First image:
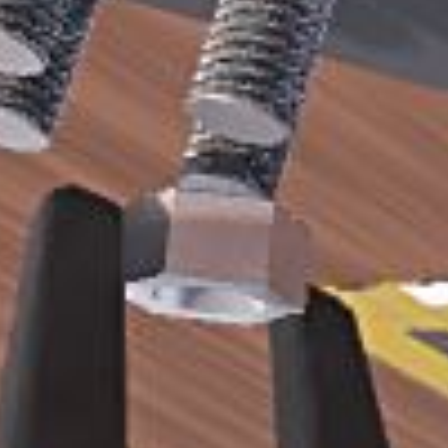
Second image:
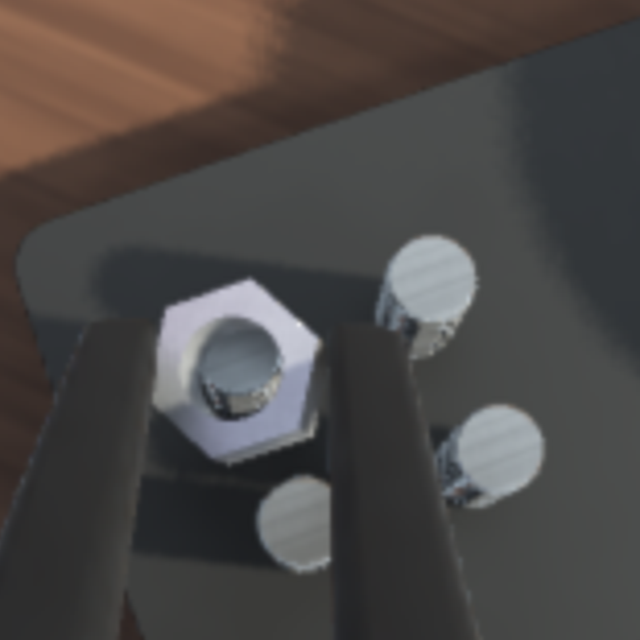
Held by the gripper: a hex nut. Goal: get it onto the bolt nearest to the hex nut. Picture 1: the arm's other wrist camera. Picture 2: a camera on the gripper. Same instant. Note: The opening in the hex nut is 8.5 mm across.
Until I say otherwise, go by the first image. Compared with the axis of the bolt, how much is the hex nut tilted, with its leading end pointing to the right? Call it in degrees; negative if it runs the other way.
-10
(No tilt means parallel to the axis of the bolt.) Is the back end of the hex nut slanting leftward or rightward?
It slants rightward.
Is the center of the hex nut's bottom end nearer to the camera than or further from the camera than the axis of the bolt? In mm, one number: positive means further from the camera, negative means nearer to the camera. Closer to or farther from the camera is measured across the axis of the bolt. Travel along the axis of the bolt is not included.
-3
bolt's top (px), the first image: (224, 195)
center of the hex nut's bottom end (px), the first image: (217, 214)
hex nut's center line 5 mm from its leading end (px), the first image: (210, 277)
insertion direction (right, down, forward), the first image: [0.26, -0.90, 0.34]
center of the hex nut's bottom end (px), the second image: (249, 378)
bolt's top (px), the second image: (238, 347)
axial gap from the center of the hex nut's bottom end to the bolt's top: 3 mm
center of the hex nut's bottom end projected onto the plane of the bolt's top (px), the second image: (250, 382)
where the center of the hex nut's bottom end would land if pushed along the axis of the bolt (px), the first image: (227, 181)
